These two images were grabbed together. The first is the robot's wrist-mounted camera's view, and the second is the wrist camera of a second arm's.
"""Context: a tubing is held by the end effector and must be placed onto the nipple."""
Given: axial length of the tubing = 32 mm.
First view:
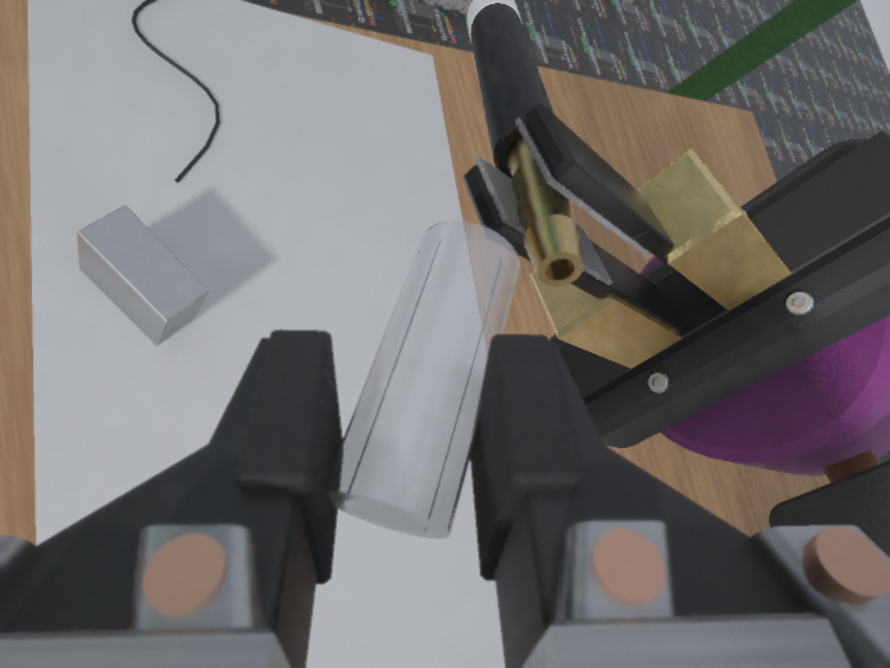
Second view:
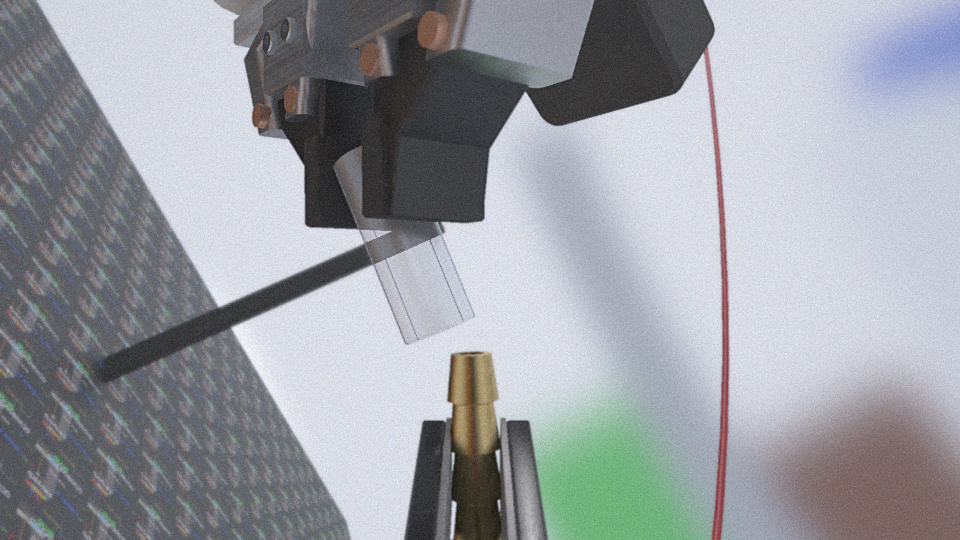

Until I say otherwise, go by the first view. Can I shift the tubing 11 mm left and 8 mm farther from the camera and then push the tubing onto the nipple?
No. That move goes the wrong way. Tilt the tubing's tail end 20.0° right and 6.8° closer to the camera, pivoting on its leading end. Shift the tubing 11 mm right and 8 mm farther from the camera. Then guide it straight on.
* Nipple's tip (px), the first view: (560, 269)
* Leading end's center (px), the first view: (469, 255)
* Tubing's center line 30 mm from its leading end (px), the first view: (391, 495)
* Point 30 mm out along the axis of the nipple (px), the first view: (616, 479)
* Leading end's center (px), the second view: (441, 331)
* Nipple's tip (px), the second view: (471, 353)
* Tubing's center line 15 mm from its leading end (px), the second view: (406, 247)
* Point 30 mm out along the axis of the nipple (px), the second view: (463, 149)
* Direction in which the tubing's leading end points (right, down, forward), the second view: [0.38, 0.92, -0.09]
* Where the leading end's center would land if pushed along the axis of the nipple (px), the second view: (441, 345)
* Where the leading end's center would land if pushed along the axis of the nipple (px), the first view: (468, 243)

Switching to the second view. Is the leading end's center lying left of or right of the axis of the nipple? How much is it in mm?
Left, 5 mm
